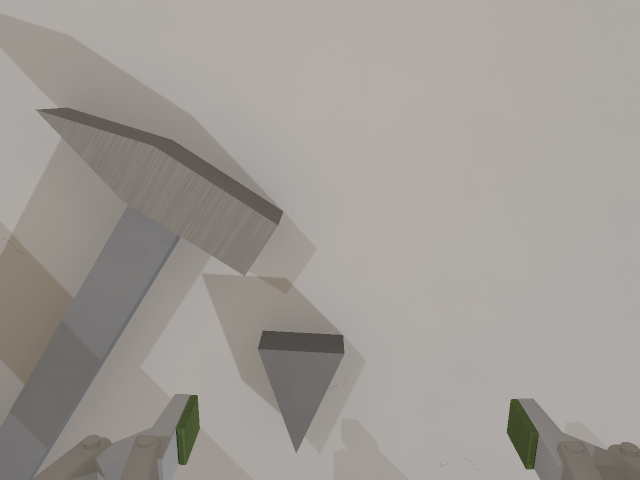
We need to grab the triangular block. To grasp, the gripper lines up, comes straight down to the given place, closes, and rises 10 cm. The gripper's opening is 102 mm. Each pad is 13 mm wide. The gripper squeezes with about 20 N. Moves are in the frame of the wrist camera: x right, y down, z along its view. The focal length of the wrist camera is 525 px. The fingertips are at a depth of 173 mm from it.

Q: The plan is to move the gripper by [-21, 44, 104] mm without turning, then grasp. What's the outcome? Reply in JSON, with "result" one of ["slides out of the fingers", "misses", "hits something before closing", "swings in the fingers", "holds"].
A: {"result": "holds"}
